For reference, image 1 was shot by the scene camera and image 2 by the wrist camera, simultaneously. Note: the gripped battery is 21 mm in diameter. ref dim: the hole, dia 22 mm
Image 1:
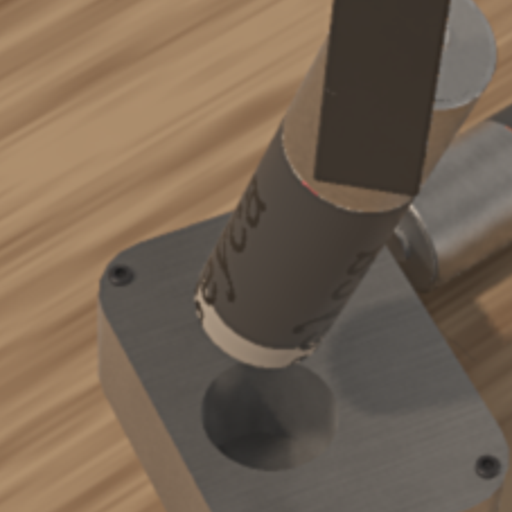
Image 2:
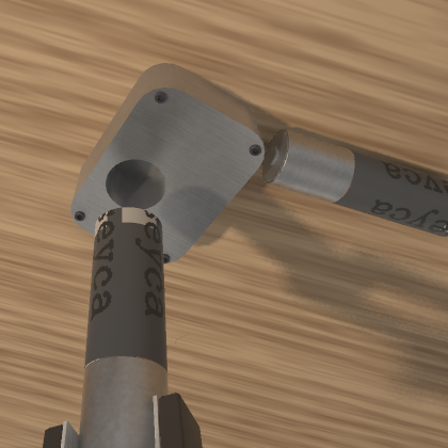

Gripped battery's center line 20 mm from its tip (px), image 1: (301, 239)

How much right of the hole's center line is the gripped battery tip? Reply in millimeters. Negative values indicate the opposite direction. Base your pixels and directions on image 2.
-1.3

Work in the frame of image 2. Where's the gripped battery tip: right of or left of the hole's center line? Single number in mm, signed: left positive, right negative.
1.3
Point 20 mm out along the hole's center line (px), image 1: (277, 338)
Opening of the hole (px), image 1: (269, 413)
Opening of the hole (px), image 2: (135, 185)
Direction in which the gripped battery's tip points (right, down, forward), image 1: [-0.23, 0.41, 0.88]
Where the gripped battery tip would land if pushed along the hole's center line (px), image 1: (252, 410)
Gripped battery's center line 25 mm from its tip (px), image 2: (127, 300)
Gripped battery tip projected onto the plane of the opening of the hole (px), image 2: (132, 179)

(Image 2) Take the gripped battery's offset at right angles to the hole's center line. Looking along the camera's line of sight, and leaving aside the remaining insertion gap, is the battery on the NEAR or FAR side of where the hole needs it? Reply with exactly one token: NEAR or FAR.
NEAR

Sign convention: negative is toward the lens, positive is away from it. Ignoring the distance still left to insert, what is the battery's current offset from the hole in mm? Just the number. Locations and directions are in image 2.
-2.5
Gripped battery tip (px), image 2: (128, 227)
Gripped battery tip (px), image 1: (261, 306)
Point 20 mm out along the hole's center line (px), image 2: (133, 219)

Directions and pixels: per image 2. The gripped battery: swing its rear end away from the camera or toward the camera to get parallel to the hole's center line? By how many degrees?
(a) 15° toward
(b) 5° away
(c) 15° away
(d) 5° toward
a

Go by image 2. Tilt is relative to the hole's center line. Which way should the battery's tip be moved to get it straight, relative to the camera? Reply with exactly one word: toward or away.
away

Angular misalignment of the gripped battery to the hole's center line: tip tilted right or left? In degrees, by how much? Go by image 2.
3° left

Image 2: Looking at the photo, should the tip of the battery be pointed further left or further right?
It should be pointed further right.
